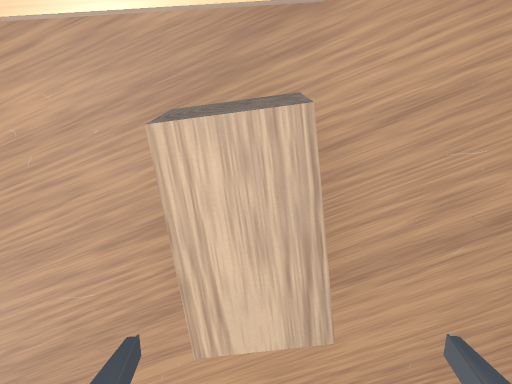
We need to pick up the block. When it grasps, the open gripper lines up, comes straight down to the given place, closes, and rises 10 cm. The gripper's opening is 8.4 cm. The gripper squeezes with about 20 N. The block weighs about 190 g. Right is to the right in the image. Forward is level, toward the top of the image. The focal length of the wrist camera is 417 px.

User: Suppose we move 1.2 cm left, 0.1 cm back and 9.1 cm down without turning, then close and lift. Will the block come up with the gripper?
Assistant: Yes

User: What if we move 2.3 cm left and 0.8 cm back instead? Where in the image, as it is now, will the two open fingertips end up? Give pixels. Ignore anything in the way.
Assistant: (59, 367) and (358, 367)

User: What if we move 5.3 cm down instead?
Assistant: (175, 257) and (386, 257)

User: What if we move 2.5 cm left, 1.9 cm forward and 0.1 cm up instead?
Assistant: (39, 287) and (361, 286)

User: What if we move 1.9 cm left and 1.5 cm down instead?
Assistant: (93, 312) and (363, 312)

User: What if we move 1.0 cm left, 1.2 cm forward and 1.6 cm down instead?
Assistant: (116, 276) and (394, 276)
